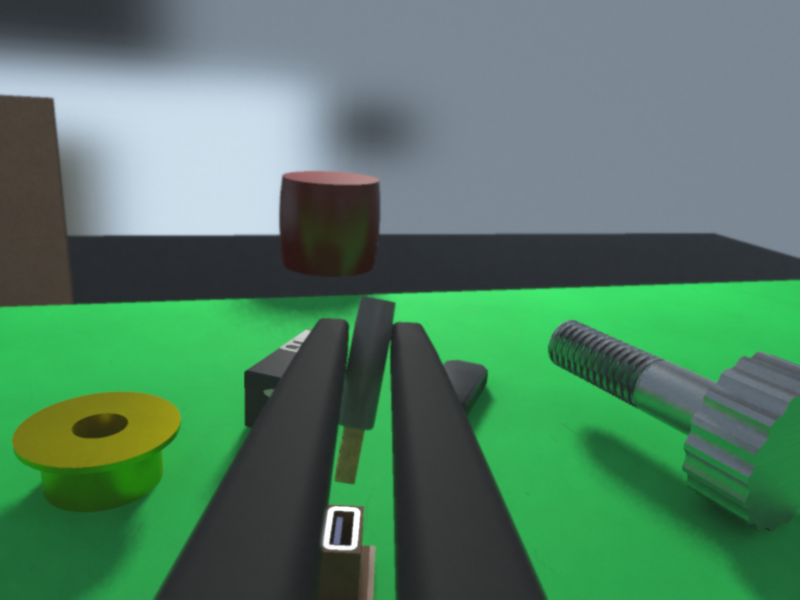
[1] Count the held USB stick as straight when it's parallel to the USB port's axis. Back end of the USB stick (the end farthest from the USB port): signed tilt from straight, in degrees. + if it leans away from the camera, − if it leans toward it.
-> 20°
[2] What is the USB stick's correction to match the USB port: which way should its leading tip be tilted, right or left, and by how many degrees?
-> Right, 8 degrees
